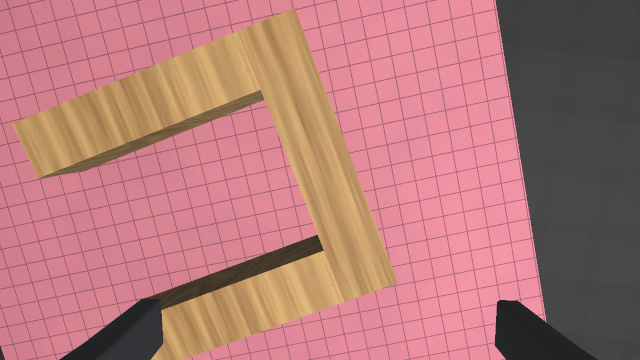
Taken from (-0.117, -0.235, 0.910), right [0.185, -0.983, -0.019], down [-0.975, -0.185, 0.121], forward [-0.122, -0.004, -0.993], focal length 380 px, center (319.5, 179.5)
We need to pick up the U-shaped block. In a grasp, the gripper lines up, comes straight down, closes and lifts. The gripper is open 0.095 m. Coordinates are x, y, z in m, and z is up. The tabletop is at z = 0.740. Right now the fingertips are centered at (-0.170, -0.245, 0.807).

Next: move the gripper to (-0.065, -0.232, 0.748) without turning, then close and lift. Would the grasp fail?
Yes.
